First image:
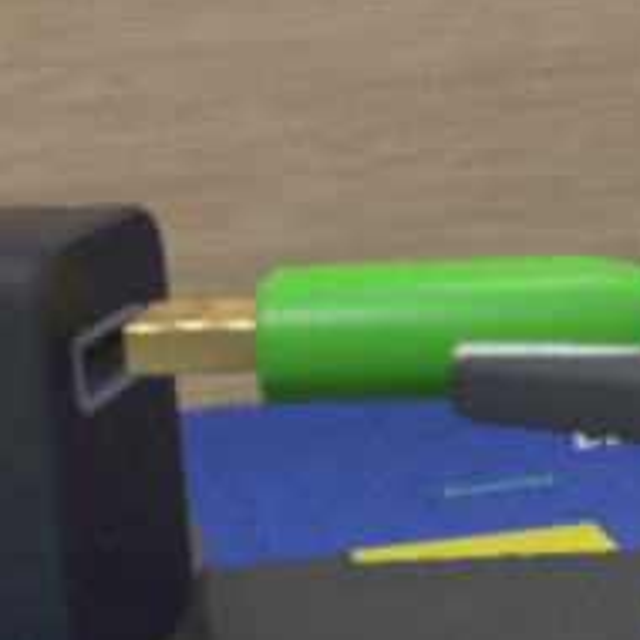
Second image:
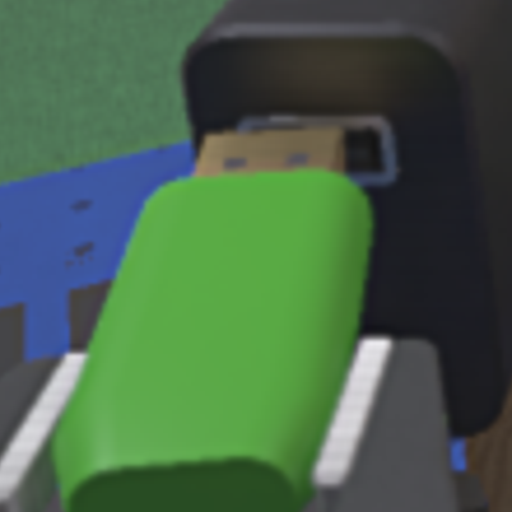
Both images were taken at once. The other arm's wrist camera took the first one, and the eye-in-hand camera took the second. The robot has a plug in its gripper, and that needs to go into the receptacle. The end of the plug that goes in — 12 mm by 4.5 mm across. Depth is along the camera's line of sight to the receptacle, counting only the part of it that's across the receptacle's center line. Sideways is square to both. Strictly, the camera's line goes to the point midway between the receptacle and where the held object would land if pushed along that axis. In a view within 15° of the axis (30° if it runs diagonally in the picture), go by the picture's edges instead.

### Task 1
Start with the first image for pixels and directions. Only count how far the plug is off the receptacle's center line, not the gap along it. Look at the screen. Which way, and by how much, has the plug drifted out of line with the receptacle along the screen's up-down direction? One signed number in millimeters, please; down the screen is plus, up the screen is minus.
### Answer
-1.8 mm
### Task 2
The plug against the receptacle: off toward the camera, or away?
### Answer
toward the camera
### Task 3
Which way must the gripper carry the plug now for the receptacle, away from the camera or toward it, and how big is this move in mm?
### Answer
Away from the camera, 2.8 mm.
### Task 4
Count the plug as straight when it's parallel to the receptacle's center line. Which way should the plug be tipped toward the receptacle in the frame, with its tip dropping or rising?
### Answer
rising
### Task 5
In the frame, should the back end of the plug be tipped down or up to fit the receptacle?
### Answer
down
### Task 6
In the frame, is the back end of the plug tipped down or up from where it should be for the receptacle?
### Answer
up
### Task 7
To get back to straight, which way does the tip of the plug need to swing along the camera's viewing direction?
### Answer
Away from the camera
